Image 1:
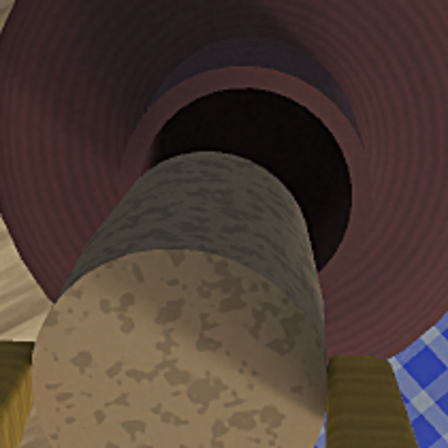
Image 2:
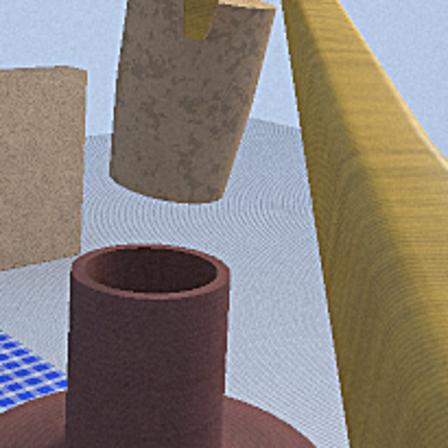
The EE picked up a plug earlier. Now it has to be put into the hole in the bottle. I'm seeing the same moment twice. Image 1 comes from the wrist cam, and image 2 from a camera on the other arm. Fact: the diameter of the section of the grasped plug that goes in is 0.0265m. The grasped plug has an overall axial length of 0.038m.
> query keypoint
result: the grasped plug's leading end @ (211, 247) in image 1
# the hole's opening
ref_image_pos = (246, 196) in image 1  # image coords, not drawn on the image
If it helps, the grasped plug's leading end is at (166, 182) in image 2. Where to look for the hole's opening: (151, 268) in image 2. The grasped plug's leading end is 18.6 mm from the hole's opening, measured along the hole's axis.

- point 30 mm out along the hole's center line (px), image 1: (239, 247)
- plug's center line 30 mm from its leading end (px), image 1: (187, 355)
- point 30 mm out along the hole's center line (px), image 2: (157, 121)
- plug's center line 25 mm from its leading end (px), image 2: (190, 58)
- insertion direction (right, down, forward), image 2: [-0.05, 0.99, 0.09]
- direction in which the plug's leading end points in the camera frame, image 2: [-0.19, 0.97, 0.13]
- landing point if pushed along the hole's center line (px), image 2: (162, 275)
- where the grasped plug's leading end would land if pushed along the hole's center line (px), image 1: (217, 215)
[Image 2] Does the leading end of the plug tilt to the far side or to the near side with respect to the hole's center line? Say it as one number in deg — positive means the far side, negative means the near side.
2.6
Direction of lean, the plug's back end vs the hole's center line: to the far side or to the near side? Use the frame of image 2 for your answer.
near side
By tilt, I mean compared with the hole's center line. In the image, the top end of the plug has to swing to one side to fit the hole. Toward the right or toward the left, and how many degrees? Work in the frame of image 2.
Toward the left, 8.3°
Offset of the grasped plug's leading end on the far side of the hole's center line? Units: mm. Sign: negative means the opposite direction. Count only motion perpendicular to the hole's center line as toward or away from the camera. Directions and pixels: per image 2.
-4
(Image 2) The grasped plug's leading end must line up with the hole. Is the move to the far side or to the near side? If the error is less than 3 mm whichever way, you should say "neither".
far side
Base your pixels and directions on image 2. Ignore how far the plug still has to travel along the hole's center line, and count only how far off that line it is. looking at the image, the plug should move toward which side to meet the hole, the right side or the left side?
the left side
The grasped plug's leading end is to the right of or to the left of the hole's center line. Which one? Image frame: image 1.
left
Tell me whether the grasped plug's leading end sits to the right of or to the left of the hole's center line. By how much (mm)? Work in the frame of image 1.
left, 4 mm
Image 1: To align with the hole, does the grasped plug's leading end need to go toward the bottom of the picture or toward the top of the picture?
up
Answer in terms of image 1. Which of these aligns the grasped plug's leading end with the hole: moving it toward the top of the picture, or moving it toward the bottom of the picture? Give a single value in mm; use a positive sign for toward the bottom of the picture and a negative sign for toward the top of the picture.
-2
